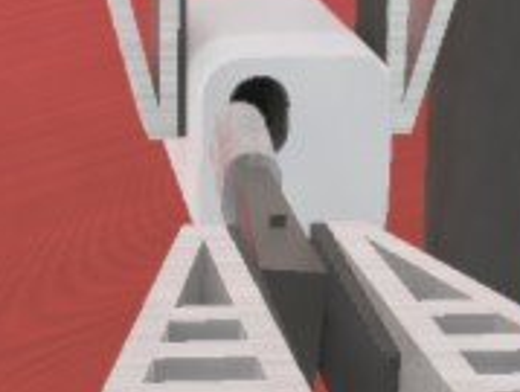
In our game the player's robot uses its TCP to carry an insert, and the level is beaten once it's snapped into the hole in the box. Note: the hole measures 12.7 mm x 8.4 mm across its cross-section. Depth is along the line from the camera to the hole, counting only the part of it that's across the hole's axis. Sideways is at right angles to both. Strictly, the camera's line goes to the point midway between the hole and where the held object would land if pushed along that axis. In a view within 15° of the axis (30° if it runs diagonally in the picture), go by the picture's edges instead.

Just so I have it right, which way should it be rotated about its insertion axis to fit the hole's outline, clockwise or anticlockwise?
Anticlockwise

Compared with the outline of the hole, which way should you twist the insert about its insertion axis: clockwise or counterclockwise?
Twist it counterclockwise.

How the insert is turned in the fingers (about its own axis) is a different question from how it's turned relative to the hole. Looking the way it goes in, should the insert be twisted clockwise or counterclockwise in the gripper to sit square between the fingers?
It should be twisted counterclockwise in the gripper.

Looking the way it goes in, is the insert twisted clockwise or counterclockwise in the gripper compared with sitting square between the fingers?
It's twisted clockwise in the gripper.

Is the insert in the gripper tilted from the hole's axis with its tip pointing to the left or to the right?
right

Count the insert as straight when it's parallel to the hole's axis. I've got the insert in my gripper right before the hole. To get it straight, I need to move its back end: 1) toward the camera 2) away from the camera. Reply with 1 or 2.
2

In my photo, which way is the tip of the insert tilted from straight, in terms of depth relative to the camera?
Away from the camera

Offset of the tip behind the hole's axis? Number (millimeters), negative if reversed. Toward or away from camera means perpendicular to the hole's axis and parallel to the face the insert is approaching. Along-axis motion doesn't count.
-2.9

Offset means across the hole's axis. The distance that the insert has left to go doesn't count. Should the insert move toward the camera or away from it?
away

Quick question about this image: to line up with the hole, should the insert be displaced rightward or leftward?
It should be displaced rightward.

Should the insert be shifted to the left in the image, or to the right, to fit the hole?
It should be shifted to the right.
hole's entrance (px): (258, 117)
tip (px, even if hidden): (237, 139)
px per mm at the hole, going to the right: 6.3
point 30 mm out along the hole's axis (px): (295, 179)
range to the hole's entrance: 23.2 cm
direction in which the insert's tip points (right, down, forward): [0.06, -0.28, 0.96]
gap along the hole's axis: 12.2 mm
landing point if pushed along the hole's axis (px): (225, 116)
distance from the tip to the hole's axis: 5.3 mm
